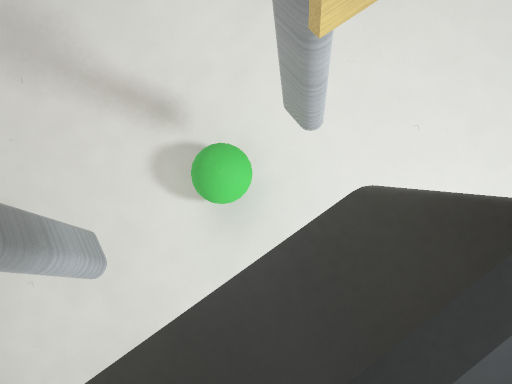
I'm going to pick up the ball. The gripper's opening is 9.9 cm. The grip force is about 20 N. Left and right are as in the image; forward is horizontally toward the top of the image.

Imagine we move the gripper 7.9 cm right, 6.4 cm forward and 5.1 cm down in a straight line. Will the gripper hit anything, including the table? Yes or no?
Yes
